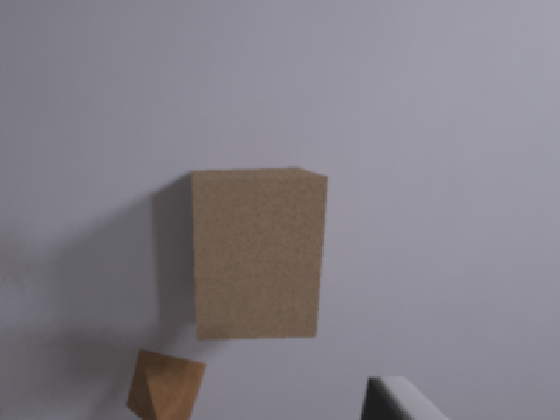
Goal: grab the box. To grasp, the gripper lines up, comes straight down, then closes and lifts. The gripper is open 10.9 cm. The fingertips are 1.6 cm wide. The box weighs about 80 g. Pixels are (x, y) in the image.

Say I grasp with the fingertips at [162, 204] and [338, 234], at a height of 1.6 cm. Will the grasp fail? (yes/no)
no
